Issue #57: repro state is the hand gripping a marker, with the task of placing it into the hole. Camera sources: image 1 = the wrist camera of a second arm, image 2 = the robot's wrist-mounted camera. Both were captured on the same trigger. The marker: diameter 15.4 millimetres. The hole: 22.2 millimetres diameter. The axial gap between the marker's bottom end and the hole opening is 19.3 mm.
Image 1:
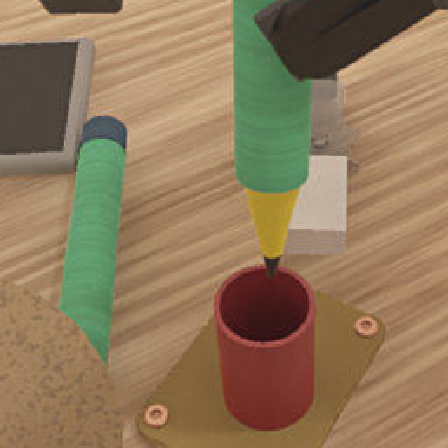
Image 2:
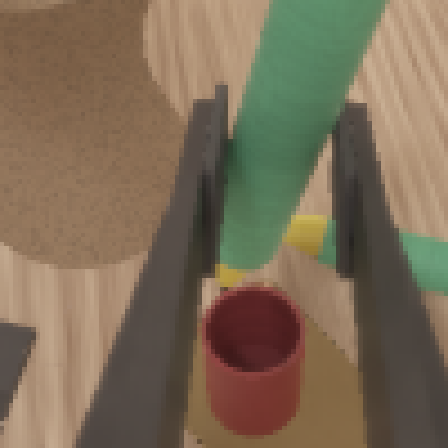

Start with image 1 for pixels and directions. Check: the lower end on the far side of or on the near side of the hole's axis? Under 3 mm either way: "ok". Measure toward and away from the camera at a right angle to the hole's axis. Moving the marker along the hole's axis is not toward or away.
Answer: near side
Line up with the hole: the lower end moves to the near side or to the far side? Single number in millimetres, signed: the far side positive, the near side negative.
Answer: +6
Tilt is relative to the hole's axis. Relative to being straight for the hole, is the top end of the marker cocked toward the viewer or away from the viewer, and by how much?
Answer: Away from the viewer, 11.5°
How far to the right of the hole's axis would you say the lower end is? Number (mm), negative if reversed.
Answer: +2
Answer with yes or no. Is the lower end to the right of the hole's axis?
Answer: yes
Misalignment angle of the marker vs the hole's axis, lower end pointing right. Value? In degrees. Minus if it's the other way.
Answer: -2.1
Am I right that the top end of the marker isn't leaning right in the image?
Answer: No
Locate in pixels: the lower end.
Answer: (271, 275)
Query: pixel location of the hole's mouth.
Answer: (264, 304)
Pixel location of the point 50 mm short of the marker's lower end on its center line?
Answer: (272, 77)
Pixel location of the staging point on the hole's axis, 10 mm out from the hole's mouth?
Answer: (263, 278)
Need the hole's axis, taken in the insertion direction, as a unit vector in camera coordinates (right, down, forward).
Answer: [0.01, 0.71, 0.71]
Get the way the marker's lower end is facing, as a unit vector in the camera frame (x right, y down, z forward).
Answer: [-0.02, 0.83, 0.55]
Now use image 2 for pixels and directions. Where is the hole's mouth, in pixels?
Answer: (253, 330)
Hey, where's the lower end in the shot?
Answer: (221, 290)
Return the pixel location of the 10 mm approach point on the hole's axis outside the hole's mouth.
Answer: (252, 310)
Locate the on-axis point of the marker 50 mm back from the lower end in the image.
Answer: (262, 180)
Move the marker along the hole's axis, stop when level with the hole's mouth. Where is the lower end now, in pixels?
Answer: (224, 329)
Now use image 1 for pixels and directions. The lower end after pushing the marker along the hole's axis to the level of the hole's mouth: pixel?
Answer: (273, 325)
